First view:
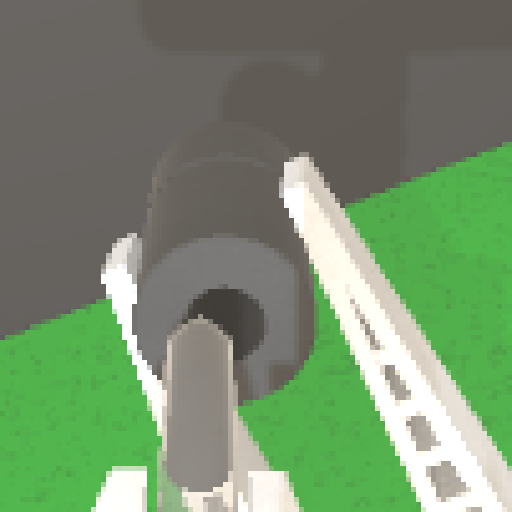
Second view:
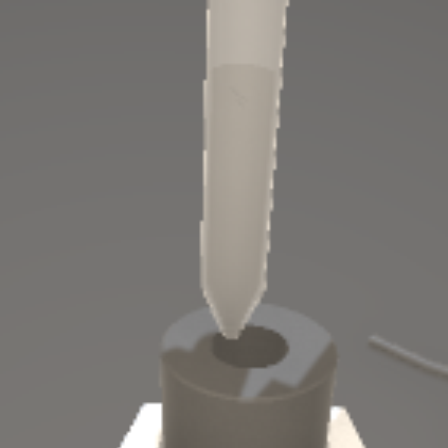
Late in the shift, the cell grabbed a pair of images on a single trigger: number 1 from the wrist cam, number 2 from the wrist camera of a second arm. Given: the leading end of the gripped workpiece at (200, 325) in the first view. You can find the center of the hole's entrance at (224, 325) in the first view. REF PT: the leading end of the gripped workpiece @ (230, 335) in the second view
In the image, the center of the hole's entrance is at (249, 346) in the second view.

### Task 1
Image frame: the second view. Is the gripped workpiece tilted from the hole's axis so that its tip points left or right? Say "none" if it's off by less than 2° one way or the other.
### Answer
none
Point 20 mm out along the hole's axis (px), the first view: (222, 399)
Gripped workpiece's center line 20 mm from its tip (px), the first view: (199, 399)
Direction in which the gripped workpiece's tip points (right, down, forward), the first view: [-0.02, -0.59, 0.81]
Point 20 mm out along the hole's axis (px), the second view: (255, 210)
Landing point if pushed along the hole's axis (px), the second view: (230, 338)
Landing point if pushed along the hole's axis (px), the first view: (200, 323)
